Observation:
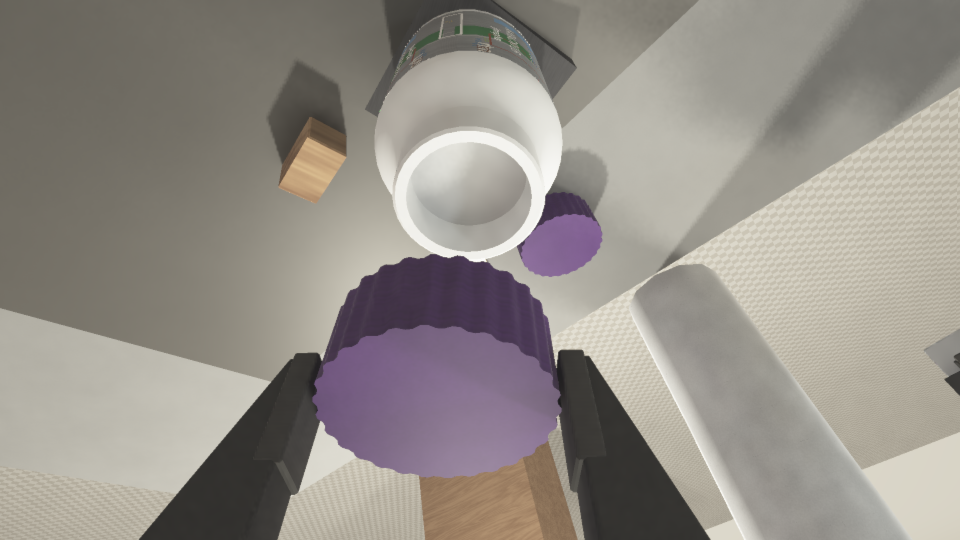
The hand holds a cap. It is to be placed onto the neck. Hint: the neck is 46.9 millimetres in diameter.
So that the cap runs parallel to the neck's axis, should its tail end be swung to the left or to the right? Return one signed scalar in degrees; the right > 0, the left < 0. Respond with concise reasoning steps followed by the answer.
Leading end at (444, 339)
20 mm back along its center line: (438, 407)
If it were straight, that would be at (440, 408)
The difference has a component of 2.1 px to the left
At about 4.7 px/mm, that's 2.1 / 4.7 = 0.4 mm
Its tail end leans asin(0.4 / 20) = 1° that way, so its leading end points to the right
So: 1

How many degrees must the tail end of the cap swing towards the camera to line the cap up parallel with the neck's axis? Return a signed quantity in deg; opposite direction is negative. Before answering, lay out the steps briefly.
Leading end at (444, 339)
20 mm back along its center line: (438, 407)
If it were straight, that would be at (440, 408)
The difference has a component of 1.0 px nearer to the camera
At about 2.8 px/mm, that's 1.0 / 2.8 = 0.4 mm
Its tail end leans asin(0.4 / 20) = 1° that way, so its leading end points further from the camera
So: -1

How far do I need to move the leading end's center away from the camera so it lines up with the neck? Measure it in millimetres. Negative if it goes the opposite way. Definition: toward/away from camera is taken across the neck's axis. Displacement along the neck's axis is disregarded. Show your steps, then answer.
Leading end at (444, 339), neck at (469, 201)
Gap along the axis ≈ 46.1 mm
Pushed straight on, it lands at (449, 233)
Its miss has a component of 32.3 px further from the camera
Scale that way ≈ 2.7 px/mm
Offset = 32.3 / 2.7 = 12.0 mm
So: -12.0
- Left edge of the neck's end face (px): (395, 199)
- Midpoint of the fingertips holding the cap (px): (440, 368)
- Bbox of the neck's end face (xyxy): [395, 131, 542, 259]
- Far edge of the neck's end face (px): (466, 259)
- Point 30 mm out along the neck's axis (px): (469, 261)
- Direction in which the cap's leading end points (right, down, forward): [0.00, -0.61, 0.79]
